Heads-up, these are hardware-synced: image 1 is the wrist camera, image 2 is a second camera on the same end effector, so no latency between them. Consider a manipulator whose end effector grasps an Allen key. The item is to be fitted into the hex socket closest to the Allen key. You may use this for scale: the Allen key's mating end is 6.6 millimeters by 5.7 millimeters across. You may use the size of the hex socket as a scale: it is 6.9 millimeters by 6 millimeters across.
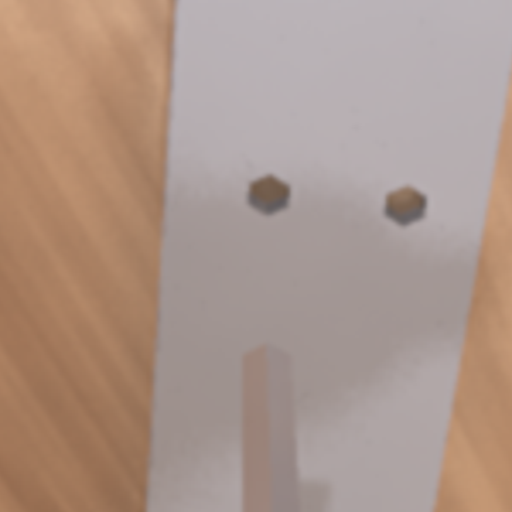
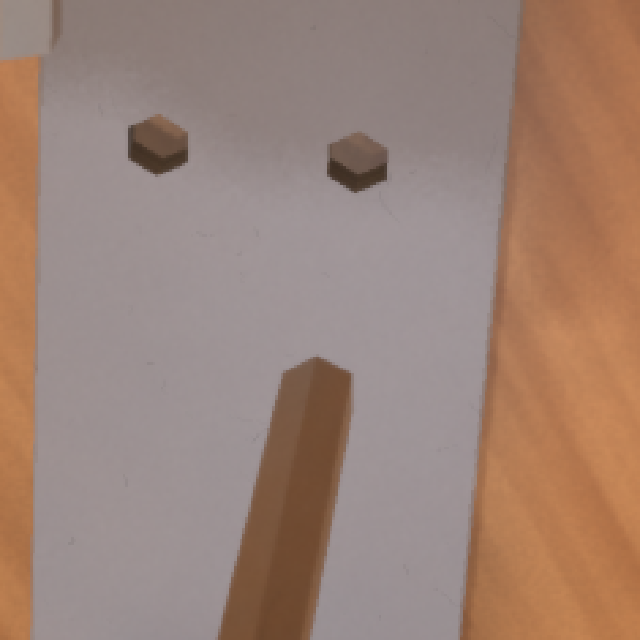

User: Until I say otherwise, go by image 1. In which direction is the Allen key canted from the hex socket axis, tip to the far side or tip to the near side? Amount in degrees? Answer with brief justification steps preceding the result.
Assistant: Tip at [266, 364]
20 mm back along its center line: [269, 469]
If it were straight, that would be at [265, 467]
The difference has a component of 1.6 px to the far side
At about 7.71 px/mm, that's 1.6 / 7.71 = 0.2 mm
Its rear end leans asin(0.2 / 20) = 1° that way, so its tip points to the near side
=> near side, 1°

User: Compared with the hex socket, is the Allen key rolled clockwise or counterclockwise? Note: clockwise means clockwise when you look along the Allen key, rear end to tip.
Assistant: counterclockwise

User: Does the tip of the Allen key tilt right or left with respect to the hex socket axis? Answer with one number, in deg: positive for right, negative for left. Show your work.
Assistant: Tip at [266, 364]
20 mm back along its center line: [269, 469]
If it were straight, that would be at [265, 467]
The difference has a component of 4.3 px right
At about 9.51 px/mm, that's 4.3 / 9.51 = 0.5 mm
Its rear end leans asin(0.5 / 20) = 1° that way, so its tip points left
=> -1
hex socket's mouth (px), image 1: [268, 195]
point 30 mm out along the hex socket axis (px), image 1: [267, 298]
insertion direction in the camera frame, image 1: [-0.01, -0.46, 0.89]
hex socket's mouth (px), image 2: [357, 162]
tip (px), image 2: [318, 388]
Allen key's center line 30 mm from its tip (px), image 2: [270, 612]
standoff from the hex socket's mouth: 43.9 mm
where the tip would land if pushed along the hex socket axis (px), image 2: [357, 154]
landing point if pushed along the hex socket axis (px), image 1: [268, 200]
